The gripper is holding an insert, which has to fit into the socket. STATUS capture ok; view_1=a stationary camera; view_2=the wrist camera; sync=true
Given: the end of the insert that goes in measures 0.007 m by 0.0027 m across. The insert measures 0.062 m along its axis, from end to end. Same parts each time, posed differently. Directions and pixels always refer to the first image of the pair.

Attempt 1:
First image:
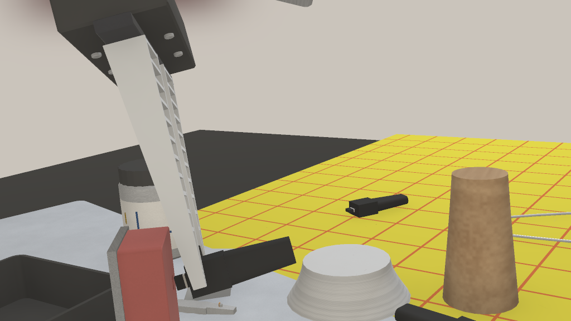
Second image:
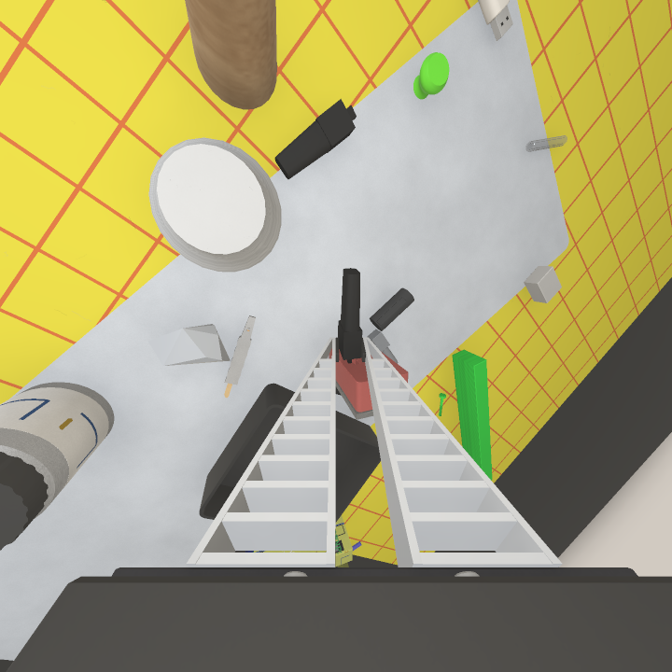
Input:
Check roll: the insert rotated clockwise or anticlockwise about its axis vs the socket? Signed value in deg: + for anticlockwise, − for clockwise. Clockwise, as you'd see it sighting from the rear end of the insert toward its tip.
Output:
-6

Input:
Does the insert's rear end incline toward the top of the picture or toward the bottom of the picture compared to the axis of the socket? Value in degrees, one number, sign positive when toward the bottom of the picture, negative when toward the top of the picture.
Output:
-11

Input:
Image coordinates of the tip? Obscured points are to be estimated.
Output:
(175, 283)

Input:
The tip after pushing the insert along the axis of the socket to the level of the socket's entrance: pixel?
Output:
(174, 283)

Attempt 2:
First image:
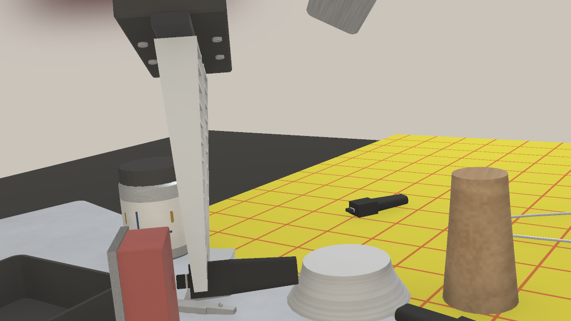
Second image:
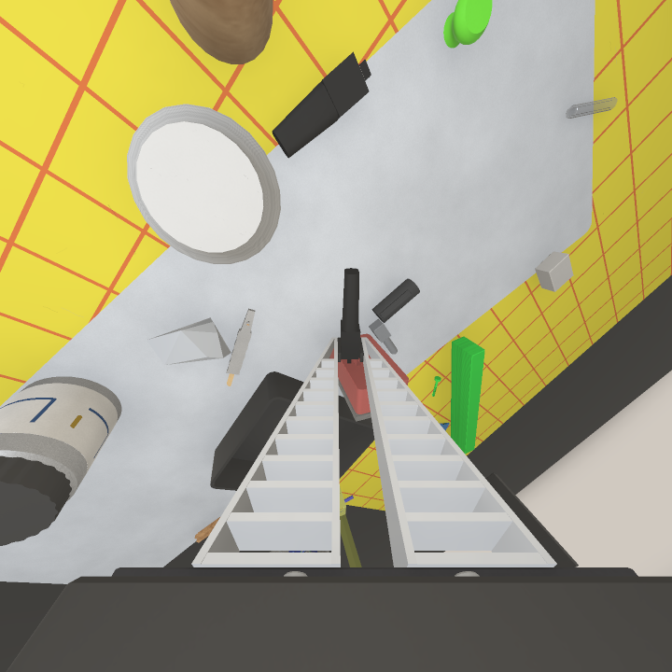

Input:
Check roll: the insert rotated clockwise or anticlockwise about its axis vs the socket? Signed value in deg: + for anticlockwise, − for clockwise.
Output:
-17

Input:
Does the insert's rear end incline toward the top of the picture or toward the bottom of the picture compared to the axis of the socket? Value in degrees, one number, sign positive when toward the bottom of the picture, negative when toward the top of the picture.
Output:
0

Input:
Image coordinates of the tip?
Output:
(176, 282)

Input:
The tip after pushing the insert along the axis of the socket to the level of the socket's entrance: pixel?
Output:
(174, 282)

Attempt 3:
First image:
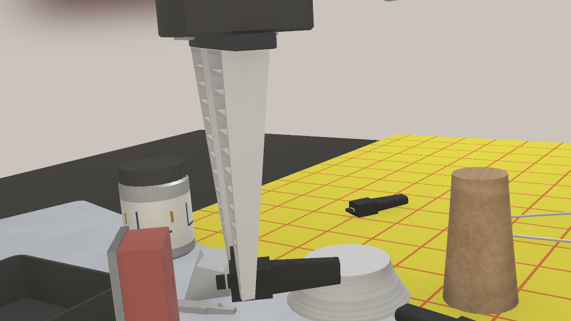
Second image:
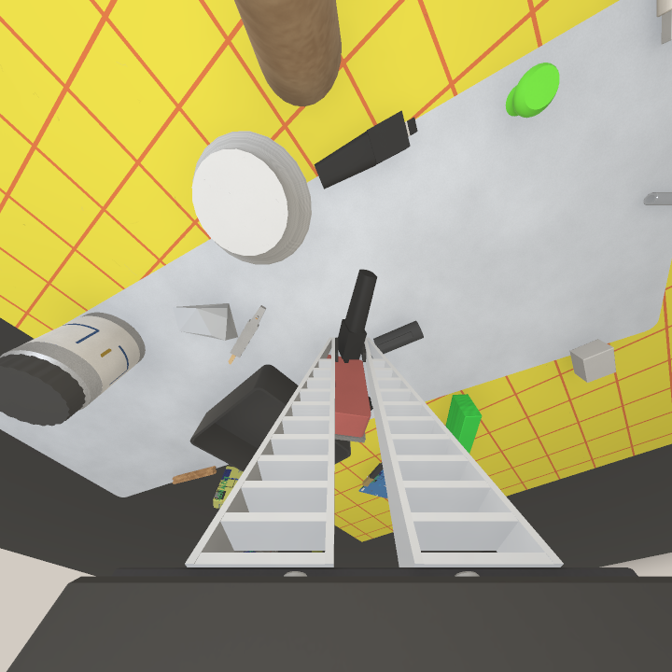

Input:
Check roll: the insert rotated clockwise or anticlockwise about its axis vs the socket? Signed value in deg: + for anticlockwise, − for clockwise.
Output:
13

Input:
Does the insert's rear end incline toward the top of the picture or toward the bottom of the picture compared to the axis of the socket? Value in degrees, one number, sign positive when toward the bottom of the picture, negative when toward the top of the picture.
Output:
0

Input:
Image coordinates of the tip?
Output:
(216, 282)

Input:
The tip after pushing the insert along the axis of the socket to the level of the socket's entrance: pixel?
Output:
(172, 286)

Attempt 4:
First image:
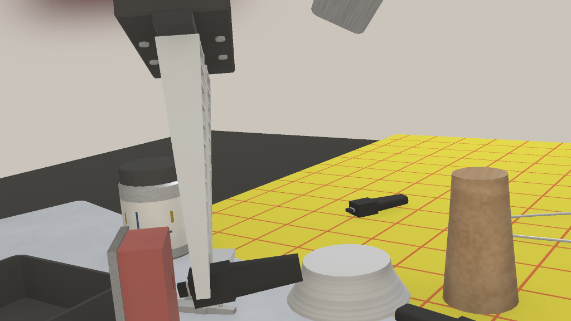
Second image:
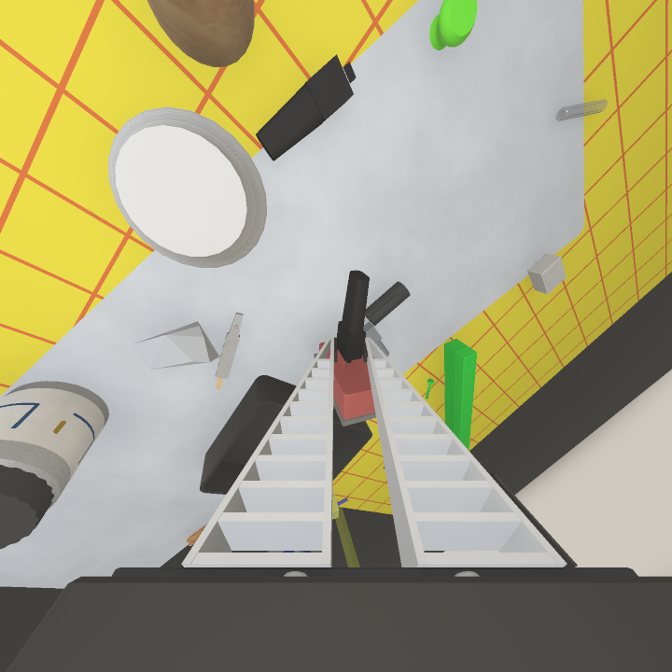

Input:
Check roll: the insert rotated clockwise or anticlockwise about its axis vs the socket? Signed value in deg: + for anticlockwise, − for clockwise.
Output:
4

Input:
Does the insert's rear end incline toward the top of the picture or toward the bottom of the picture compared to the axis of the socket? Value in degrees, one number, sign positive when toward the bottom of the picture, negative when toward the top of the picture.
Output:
-5

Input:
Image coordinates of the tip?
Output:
(178, 290)

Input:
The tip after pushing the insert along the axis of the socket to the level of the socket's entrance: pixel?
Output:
(173, 291)

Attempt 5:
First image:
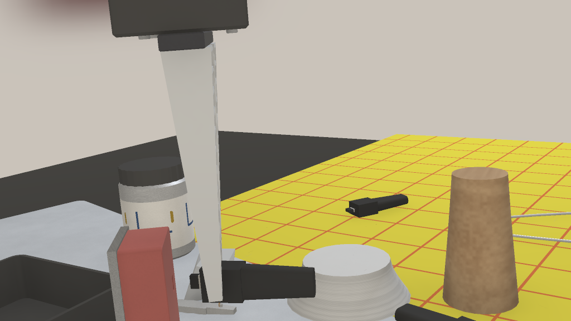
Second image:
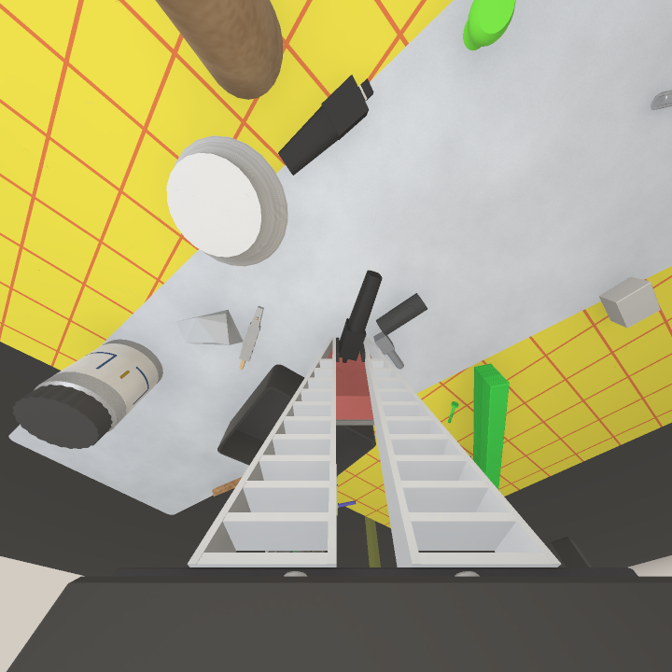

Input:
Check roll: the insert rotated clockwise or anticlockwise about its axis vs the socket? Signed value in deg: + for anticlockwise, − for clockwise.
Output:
0

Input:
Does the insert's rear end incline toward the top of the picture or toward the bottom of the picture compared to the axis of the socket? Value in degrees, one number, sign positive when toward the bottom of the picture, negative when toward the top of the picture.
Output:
6

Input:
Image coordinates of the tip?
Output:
(190, 281)

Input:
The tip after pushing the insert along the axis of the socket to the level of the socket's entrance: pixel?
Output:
(172, 283)

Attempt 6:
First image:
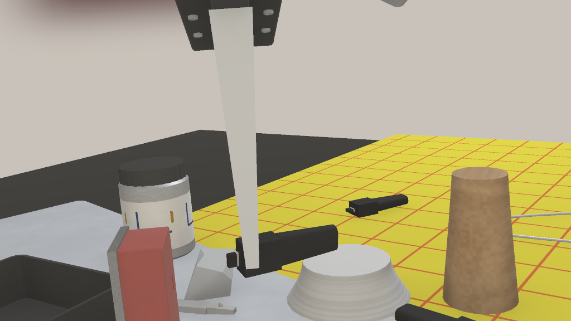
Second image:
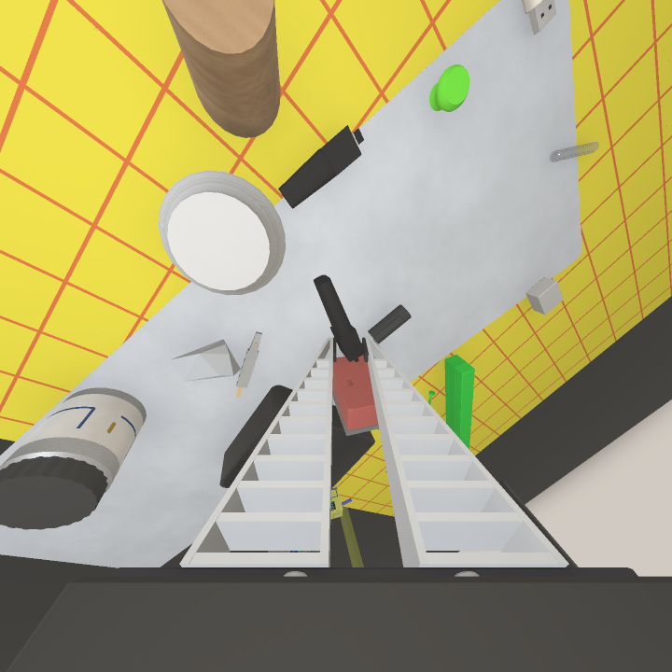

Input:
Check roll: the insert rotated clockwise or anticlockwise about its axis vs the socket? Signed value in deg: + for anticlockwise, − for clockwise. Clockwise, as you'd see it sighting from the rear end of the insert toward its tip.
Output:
6

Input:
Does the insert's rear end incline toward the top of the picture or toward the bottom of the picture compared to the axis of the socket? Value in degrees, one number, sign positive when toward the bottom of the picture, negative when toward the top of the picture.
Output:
-7

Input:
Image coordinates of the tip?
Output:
(227, 260)

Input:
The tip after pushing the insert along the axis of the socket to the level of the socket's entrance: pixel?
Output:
(171, 266)
